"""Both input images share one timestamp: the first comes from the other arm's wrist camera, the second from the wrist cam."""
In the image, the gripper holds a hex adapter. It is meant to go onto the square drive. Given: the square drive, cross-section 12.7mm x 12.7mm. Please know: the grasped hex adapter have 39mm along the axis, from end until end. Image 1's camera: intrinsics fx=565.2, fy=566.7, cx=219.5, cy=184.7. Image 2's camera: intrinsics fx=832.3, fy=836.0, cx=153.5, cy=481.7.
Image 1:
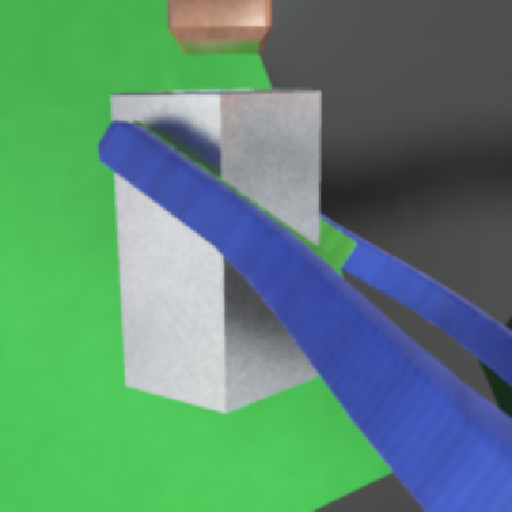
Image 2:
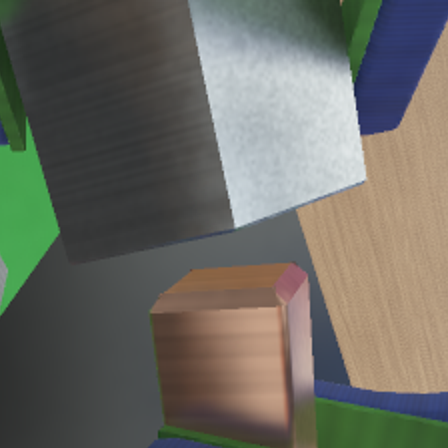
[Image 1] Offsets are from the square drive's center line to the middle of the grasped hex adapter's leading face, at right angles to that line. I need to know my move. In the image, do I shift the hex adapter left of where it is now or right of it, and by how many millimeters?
Right of it, 1.0 mm
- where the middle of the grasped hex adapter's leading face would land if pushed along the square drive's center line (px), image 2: [210, 276]
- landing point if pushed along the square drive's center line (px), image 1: [213, 51]
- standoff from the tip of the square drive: 5.3 mm
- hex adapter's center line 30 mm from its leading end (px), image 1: [218, 299]
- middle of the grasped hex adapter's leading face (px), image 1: [213, 90]
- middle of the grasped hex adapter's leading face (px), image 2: [204, 218]
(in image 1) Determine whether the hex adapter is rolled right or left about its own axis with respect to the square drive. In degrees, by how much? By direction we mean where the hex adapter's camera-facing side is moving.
right, 5 degrees
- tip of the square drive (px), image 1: [220, 47]
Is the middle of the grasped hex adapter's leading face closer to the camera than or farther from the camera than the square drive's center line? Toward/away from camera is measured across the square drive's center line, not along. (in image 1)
farther
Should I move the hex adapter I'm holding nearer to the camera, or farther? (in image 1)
I should move it nearer.
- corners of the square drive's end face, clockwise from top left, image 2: [158, 294], [191, 268], [296, 261], [275, 287]
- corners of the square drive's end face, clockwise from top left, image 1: [176, 40], [262, 39], [259, 54], [184, 55]
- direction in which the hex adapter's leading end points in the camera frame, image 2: [0.25, 0.89, 0.38]
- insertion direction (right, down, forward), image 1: [-0.01, -1.00, -0.05]
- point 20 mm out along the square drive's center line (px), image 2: [207, 35]
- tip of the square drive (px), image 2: [229, 277]
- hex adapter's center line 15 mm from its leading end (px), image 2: [164, 40]
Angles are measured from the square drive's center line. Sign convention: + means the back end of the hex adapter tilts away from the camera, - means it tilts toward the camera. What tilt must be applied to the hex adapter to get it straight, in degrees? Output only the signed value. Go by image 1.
-7
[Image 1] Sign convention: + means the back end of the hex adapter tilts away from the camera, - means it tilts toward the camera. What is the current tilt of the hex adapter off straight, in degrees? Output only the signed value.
+7
